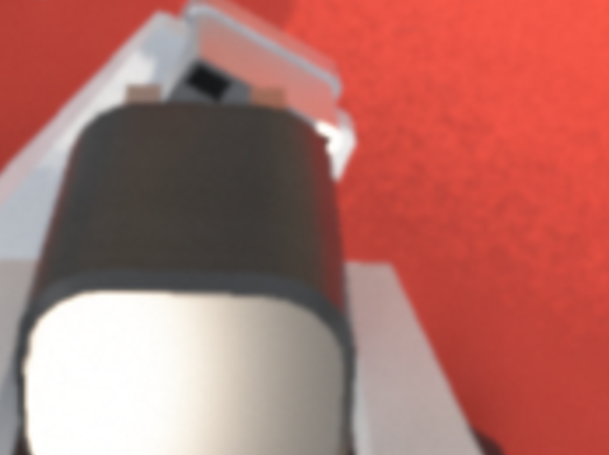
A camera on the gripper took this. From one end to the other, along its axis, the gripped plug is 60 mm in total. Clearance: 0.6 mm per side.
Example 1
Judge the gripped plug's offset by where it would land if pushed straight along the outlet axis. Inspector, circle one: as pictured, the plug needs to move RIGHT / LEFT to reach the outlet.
Right
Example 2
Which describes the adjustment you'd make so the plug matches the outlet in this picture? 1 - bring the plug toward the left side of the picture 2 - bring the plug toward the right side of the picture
2
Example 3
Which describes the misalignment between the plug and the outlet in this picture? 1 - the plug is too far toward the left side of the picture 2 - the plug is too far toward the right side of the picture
1
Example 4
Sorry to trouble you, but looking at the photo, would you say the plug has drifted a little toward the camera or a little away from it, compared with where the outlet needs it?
toward
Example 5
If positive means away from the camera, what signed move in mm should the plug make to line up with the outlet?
+2.9 mm
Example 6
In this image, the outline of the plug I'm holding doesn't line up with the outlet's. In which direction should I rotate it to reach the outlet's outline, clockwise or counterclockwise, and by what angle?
Clockwise, 31°.
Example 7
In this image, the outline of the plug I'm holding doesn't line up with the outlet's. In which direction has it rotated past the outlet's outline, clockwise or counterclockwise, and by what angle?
Counterclockwise, 31°.
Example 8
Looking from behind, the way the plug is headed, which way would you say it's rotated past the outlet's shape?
Counterclockwise.
